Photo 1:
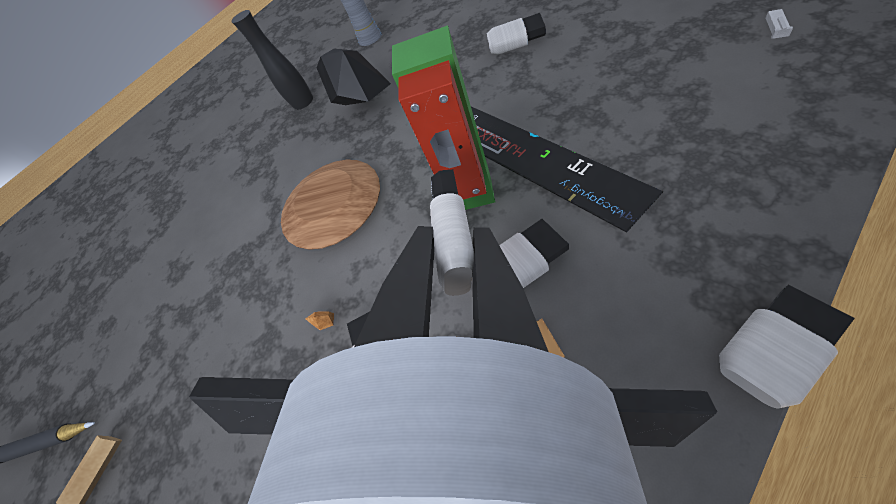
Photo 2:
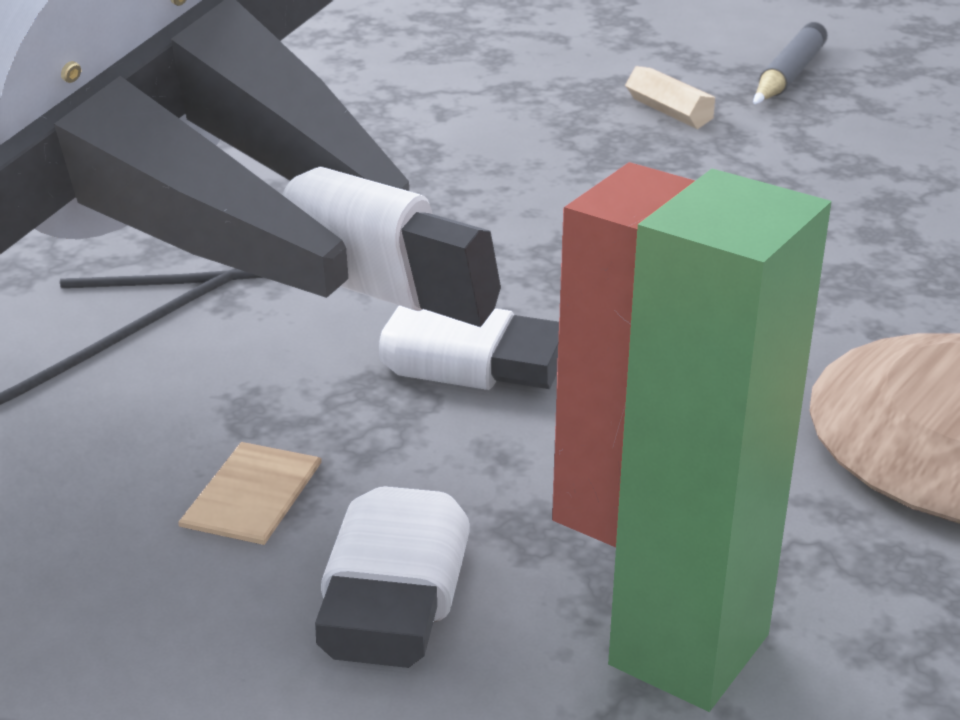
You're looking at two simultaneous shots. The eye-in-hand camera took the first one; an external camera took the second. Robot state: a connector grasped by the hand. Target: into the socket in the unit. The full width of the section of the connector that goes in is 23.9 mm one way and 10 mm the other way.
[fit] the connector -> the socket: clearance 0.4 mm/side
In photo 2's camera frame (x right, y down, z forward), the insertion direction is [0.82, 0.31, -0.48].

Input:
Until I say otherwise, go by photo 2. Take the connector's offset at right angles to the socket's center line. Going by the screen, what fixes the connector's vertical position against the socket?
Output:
Bring it lower
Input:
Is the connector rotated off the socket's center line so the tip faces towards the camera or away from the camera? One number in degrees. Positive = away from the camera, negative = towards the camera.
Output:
3
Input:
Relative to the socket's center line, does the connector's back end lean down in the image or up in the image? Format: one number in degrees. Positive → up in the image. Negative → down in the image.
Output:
-2
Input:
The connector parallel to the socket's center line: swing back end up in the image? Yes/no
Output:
yes
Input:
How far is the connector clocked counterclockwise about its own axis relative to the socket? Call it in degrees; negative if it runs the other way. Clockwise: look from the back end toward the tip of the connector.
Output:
-17
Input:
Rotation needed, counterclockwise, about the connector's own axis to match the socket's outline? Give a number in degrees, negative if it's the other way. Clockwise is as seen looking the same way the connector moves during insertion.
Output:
17
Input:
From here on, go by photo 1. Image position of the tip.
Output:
(442, 189)
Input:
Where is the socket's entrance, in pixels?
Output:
(445, 151)
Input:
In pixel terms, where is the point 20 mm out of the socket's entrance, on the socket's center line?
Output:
(448, 179)
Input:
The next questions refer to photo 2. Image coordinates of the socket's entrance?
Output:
(592, 333)
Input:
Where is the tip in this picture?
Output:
(485, 274)
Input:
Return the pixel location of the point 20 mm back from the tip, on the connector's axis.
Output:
(408, 251)
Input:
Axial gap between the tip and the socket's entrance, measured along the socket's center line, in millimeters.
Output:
28.5 mm
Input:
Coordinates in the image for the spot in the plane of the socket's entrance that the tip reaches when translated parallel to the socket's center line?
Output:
(598, 312)
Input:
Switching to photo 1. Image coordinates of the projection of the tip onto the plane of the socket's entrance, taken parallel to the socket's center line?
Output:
(438, 146)
